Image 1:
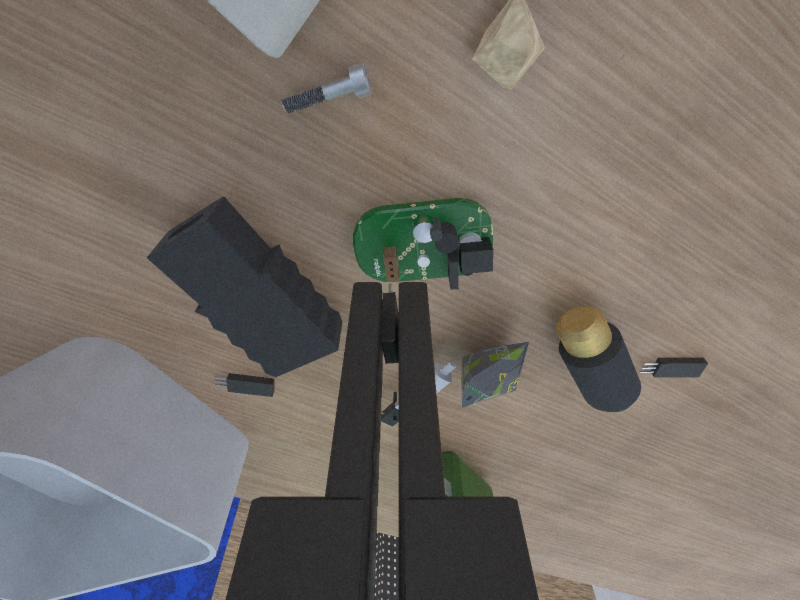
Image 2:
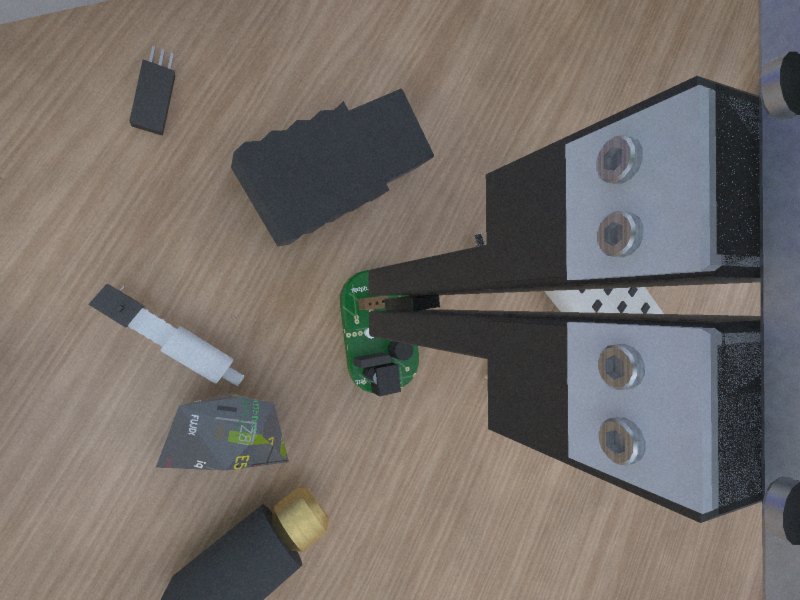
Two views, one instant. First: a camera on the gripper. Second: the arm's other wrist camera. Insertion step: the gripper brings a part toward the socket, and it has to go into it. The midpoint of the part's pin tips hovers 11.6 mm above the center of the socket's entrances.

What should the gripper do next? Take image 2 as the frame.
It's lined up and straight, so guide it straight in.
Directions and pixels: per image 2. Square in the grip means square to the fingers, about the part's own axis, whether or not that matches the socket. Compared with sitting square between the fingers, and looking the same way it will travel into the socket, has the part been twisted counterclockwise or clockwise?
counterclockwise
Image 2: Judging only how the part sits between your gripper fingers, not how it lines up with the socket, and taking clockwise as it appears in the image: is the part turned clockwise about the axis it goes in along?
No
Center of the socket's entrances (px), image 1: [391, 269]
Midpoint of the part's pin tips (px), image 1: [391, 291]
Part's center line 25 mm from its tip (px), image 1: [390, 351]
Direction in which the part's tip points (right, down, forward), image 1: [0.00, -0.64, 0.77]
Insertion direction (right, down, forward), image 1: [0.00, -0.63, 0.77]
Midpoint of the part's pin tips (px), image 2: [390, 302]
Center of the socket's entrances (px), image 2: [377, 302]
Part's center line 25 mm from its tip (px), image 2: [425, 302]
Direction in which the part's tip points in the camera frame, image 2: [-0.40, 0.00, 0.92]
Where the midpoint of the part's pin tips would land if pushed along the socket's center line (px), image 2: [377, 303]
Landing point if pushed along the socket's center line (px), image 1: [391, 269]
